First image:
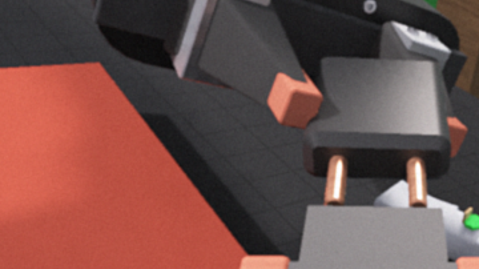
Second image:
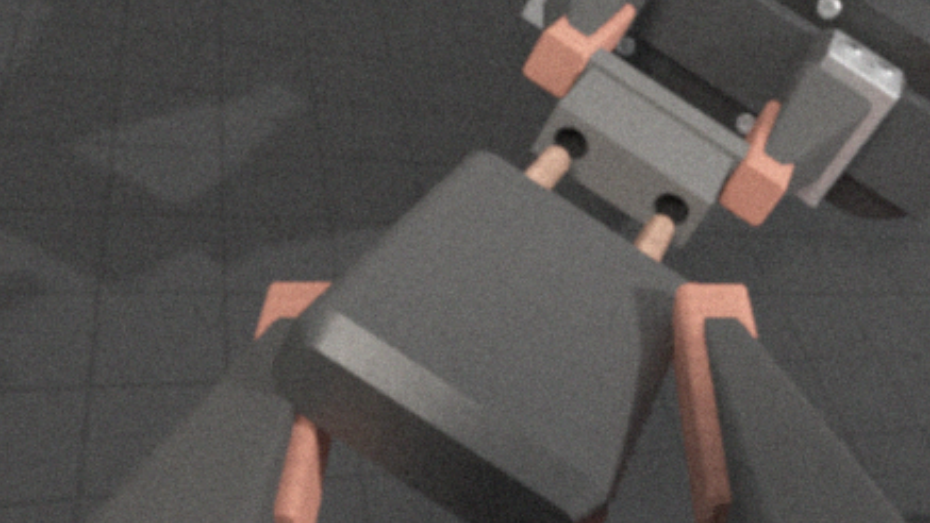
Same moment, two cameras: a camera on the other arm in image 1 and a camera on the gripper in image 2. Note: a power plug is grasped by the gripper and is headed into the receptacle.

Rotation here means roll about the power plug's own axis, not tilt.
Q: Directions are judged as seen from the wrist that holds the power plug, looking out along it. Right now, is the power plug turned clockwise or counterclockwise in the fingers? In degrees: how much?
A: clockwise, 26°

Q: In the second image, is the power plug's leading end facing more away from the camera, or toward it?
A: away

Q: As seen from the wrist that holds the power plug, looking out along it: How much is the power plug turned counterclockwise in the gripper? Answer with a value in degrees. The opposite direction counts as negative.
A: -26

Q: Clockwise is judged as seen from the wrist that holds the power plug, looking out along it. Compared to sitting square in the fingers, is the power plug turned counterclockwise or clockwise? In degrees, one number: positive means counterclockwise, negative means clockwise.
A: -26
